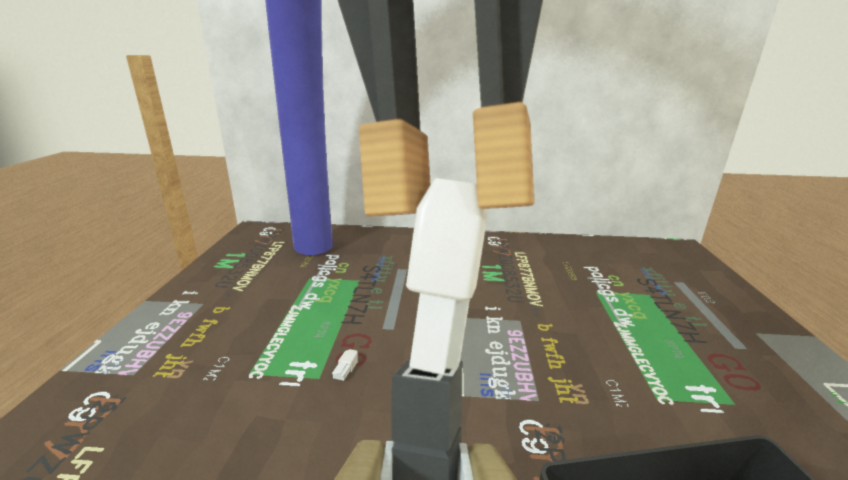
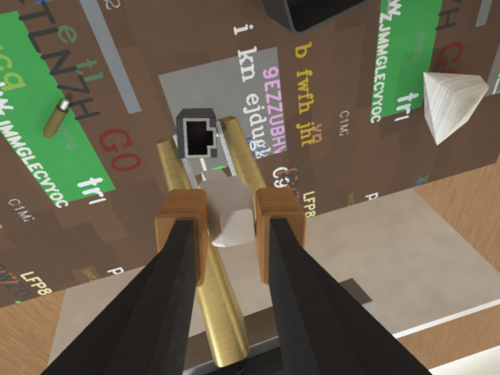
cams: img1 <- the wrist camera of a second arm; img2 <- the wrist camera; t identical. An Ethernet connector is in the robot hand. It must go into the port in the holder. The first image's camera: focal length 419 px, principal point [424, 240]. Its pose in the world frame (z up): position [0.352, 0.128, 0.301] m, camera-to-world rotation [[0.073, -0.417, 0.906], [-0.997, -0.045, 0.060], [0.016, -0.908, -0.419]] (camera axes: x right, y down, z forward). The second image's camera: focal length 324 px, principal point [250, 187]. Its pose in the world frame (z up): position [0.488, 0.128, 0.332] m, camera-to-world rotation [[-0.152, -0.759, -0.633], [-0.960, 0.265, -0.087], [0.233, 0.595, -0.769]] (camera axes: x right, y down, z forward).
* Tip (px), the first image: [431, 360]
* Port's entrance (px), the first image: [429, 367]
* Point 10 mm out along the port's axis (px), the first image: [429, 326]
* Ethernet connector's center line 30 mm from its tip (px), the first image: [453, 214]
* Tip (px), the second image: [213, 185]
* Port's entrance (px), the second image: [197, 138]
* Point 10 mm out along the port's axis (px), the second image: [196, 143]
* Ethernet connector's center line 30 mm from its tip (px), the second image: [232, 218]
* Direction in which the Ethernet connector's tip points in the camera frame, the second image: [-0.27, -0.29, 0.92]
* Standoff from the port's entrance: 7.6 mm
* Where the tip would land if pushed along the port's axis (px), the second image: [212, 179]
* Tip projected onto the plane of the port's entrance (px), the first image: [431, 396]
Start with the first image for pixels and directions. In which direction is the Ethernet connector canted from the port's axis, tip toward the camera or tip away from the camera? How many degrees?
Away, 2°
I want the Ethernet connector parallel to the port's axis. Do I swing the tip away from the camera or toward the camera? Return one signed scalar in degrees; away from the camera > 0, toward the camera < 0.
-2
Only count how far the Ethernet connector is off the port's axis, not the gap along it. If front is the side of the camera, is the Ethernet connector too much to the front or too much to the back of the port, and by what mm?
Too much to the front, 16.0 mm.
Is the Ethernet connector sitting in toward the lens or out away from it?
in
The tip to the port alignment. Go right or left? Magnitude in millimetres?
Left, 0.6 mm
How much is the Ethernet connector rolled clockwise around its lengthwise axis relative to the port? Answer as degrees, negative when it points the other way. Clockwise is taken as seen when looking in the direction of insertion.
-6
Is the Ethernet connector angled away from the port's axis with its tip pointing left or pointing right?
Left
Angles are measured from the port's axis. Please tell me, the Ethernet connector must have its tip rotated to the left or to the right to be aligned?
To the right.
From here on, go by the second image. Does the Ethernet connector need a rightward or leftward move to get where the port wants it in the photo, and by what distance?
Leftward, 4.8 mm
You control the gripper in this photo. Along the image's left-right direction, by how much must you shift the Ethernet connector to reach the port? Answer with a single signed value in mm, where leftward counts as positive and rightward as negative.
+4.8 mm
